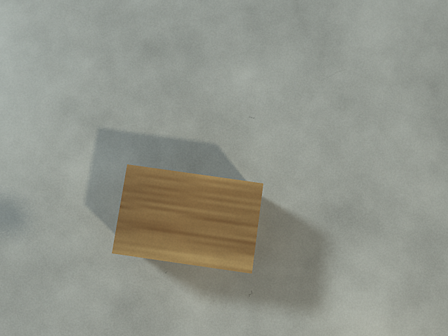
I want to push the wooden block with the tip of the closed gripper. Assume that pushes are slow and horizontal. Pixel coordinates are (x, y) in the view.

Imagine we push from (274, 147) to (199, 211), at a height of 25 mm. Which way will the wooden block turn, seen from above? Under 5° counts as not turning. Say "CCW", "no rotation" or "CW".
CW
